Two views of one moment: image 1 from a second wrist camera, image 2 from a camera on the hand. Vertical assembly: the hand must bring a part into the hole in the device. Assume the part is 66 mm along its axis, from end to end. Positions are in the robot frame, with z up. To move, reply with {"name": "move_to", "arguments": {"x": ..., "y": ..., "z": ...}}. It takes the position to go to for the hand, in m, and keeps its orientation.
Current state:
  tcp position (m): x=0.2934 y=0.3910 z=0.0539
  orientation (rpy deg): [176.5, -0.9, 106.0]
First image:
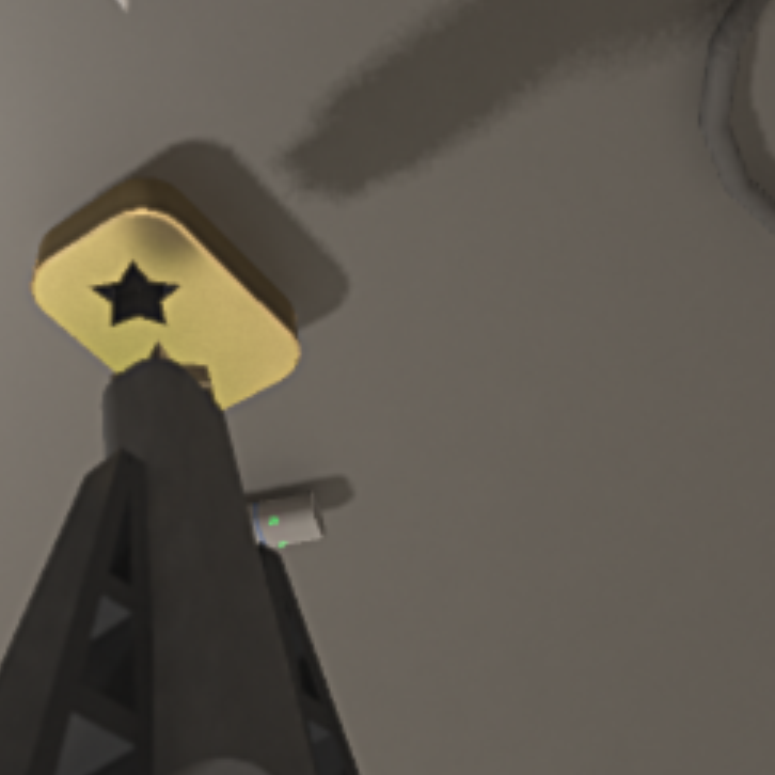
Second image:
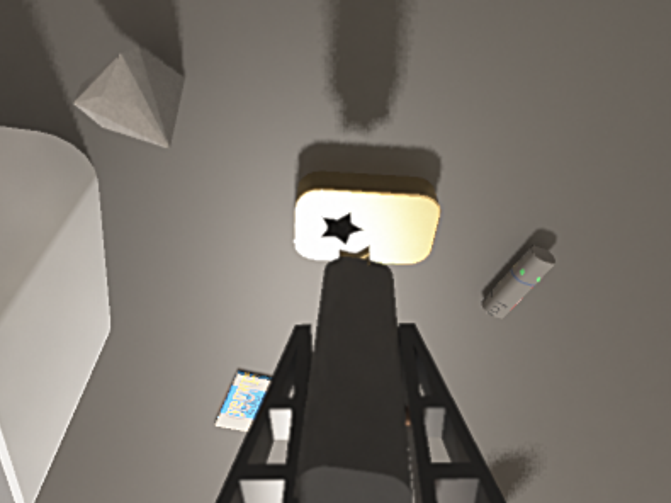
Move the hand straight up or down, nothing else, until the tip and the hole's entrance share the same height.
{"name": "move_to", "arguments": {"x": 0.2934, "y": 0.3910, "z": 0.0378}}

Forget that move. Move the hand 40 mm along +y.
{"name": "move_to", "arguments": {"x": 0.2934, "y": 0.4310, "z": 0.0539}}

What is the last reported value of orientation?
[176.5, -0.9, 106.0]
